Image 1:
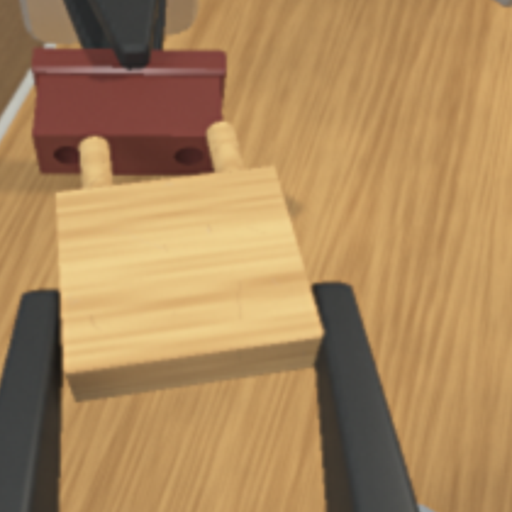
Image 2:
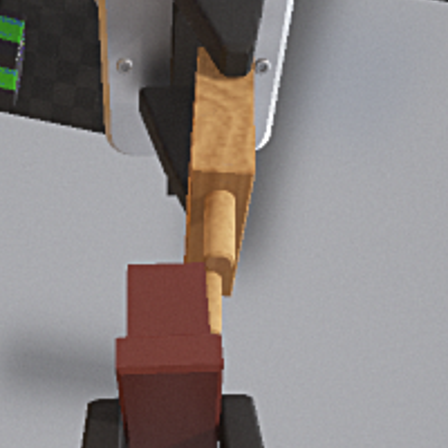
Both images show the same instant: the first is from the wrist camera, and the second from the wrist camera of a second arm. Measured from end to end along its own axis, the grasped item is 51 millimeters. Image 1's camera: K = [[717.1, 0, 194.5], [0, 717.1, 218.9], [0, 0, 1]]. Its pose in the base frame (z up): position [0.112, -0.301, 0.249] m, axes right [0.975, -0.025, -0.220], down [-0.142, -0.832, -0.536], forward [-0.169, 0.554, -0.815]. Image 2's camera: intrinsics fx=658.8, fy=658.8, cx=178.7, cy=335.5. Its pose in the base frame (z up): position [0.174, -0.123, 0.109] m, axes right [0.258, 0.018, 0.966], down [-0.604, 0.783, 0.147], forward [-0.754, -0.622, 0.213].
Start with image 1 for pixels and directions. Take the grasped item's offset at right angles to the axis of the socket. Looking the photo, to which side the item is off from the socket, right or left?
Right
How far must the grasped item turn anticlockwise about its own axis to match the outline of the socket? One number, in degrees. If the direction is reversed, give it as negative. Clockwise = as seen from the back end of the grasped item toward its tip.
-3
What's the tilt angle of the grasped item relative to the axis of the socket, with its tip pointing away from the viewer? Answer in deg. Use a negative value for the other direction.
5
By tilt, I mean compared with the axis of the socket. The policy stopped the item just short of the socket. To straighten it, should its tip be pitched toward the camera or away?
Its tip should be pitched toward the camera.
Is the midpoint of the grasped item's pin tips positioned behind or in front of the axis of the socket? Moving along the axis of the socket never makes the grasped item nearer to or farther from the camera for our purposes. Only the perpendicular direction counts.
in front
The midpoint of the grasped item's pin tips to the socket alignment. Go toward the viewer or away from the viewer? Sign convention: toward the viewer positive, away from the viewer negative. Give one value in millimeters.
-8.9
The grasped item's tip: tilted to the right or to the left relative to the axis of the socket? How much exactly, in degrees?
7 deg left
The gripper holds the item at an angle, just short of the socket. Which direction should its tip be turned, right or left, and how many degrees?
Right, 7 degrees
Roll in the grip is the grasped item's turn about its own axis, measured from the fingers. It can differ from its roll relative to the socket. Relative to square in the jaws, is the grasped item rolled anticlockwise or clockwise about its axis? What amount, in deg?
0 deg
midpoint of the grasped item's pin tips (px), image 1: (157, 137)
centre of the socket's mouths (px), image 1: (129, 156)
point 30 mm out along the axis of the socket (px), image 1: (126, 281)
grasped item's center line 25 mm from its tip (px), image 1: (174, 237)
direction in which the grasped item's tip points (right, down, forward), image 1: [-0.15, -0.79, 0.60]
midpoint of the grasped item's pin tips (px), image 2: (212, 303)
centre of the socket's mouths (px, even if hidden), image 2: (168, 332)
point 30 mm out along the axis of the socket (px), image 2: (164, 229)
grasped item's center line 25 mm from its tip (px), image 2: (215, 207)
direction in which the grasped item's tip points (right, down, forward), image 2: [-0.05, 0.85, -0.52]
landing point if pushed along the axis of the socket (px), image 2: (213, 311)
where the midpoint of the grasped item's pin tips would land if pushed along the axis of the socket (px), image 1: (157, 129)
